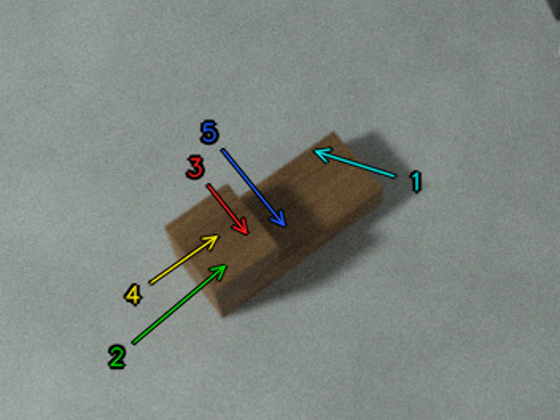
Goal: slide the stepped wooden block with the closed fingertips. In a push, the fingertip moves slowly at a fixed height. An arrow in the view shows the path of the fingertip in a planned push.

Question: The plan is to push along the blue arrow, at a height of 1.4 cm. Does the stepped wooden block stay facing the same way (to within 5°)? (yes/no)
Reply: no
